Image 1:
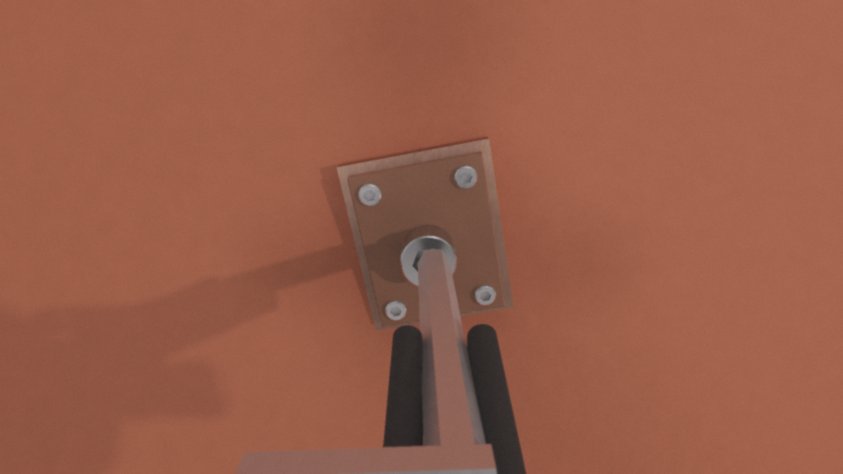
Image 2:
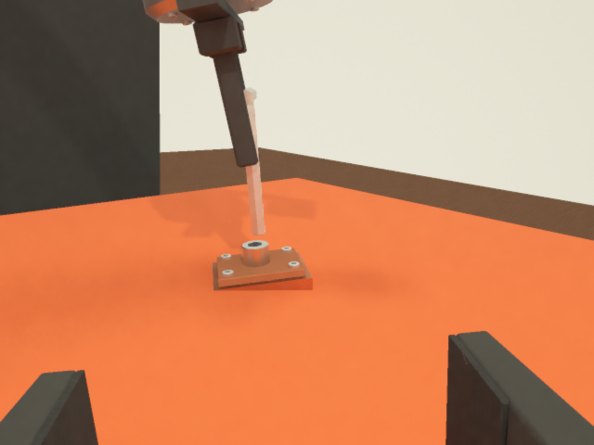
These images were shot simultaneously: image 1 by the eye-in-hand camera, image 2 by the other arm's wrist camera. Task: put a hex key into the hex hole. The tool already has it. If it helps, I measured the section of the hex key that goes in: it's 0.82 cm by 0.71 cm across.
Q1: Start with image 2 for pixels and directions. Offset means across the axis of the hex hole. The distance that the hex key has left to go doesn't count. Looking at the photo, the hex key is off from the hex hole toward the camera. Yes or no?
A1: Yes
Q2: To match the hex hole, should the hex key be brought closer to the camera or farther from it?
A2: Farther
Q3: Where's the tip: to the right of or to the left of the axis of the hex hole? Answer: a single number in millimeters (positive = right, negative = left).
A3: 2.8
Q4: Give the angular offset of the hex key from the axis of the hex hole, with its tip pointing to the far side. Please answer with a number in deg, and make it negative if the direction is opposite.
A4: 1.0
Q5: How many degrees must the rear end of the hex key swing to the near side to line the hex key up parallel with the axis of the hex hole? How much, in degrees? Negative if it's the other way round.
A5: -1.0
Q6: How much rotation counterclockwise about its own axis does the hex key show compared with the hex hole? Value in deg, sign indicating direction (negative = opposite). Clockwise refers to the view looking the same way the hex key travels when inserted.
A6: -9.4
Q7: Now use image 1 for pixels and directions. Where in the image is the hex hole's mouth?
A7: (428, 263)
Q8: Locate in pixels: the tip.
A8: (433, 261)
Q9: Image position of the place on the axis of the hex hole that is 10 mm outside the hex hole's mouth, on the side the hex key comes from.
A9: (429, 277)
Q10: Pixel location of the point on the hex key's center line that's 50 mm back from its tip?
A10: (446, 369)
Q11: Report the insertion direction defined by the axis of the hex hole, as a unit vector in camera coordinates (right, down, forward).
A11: [0.00, -0.32, 0.95]
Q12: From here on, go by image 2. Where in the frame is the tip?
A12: (258, 233)
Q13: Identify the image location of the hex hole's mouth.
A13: (254, 244)
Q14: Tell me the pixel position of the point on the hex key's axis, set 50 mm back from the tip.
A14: (250, 144)
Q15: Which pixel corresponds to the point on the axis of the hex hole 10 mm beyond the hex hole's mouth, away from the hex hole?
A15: (253, 227)
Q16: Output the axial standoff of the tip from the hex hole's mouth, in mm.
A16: 6.5 mm
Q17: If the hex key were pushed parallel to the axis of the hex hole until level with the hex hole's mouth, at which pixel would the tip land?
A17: (259, 244)
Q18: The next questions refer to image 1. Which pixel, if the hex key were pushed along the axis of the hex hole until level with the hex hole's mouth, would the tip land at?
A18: (433, 253)
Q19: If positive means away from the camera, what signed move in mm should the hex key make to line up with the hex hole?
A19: +2.9 mm
